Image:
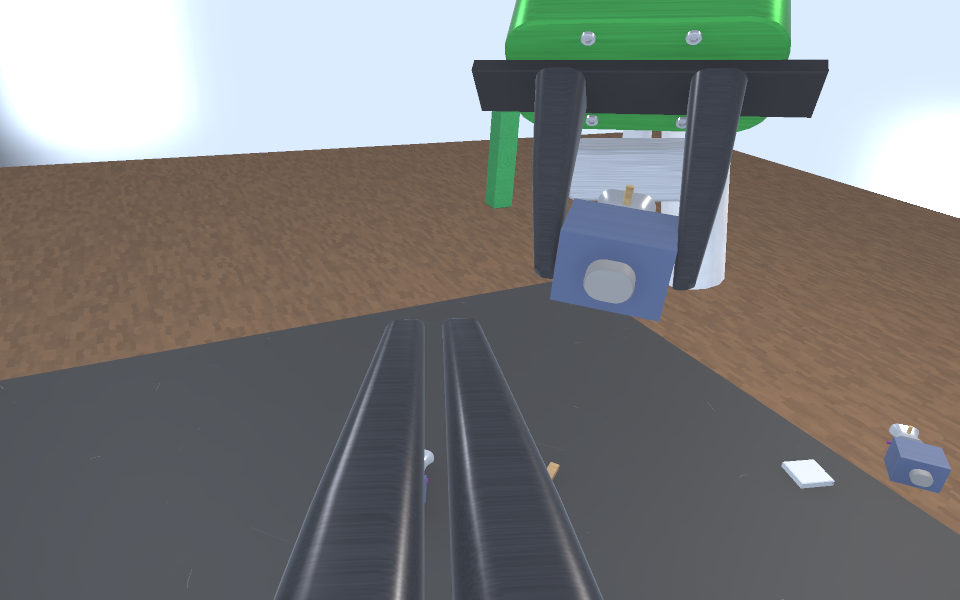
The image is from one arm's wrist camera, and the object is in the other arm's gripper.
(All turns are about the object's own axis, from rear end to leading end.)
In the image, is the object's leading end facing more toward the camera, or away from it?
Toward

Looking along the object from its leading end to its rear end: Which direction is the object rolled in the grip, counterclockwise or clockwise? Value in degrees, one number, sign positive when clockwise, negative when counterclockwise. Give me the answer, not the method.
7
